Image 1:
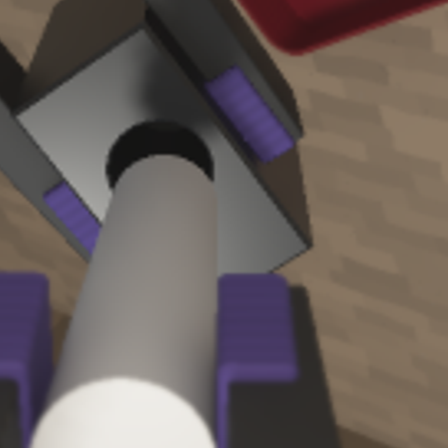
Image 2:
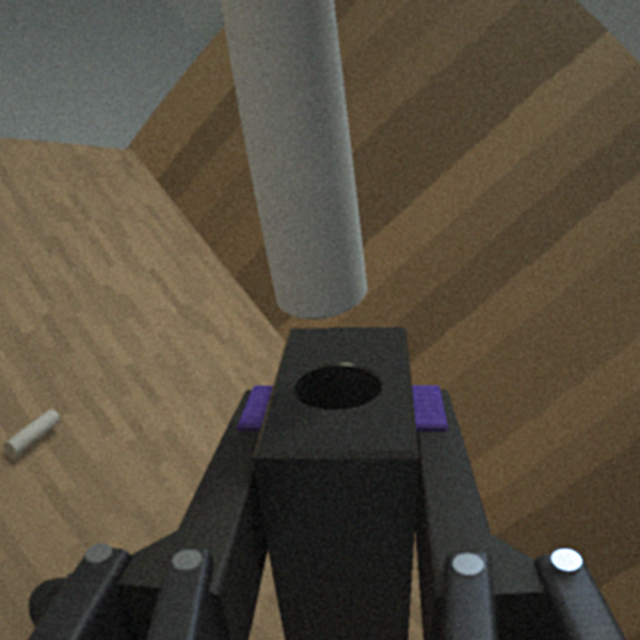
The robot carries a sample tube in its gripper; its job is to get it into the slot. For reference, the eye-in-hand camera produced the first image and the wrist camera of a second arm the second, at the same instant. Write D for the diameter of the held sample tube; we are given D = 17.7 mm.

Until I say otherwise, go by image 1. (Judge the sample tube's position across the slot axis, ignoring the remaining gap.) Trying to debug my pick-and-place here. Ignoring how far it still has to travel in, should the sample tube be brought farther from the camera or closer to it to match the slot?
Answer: Farther

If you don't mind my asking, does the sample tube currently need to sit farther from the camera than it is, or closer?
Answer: farther

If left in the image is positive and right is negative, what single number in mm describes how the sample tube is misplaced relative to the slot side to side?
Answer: -1.2 mm

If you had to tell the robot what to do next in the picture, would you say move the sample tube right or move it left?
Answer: I'd say move it left.

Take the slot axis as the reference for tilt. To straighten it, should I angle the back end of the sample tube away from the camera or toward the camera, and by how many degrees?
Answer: Away from the camera, 9 degrees
